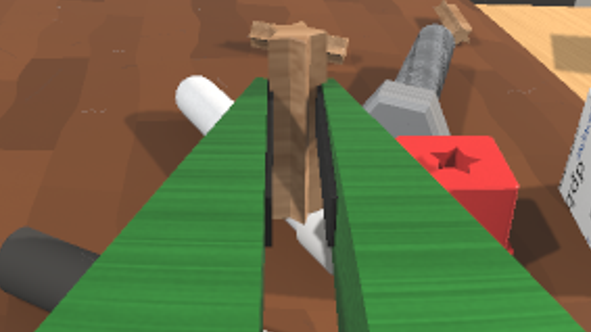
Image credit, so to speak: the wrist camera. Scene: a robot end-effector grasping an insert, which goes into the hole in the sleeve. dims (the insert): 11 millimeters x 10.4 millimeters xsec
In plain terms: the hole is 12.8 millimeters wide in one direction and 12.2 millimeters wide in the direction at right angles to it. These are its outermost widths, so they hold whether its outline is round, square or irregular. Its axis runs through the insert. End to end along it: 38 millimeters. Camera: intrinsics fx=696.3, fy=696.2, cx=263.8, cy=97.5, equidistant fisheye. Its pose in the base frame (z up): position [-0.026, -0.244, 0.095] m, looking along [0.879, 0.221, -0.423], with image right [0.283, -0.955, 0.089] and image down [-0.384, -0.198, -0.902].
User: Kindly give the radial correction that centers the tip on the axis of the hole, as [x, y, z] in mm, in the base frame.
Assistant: [30.0, -30.6, 3.4]
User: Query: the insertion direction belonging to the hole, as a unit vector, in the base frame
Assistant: [0.02, -0.09, -1.00]
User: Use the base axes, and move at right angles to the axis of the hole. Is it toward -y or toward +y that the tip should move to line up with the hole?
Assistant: -y
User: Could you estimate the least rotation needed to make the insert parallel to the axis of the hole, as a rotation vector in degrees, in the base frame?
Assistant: [1, 1, 0]
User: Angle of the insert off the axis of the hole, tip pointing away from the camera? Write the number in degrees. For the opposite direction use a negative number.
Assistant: 1.3
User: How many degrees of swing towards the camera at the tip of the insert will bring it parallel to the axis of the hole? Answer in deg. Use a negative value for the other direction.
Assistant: 1.3
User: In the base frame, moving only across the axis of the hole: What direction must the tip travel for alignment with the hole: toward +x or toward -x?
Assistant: +x
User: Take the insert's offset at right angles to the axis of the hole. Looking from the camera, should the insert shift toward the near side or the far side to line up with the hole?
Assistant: Far side
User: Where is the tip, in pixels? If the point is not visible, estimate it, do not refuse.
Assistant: (295, 210)
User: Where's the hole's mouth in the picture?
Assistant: (454, 160)
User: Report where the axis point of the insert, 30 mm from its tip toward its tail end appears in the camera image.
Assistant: (294, 74)
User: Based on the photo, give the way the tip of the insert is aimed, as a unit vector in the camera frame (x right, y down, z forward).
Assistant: [0.02, 0.90, 0.44]
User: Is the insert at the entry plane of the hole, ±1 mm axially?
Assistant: yes
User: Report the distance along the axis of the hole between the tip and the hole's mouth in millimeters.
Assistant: 0 mm
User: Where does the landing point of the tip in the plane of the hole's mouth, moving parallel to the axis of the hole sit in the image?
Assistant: (295, 211)
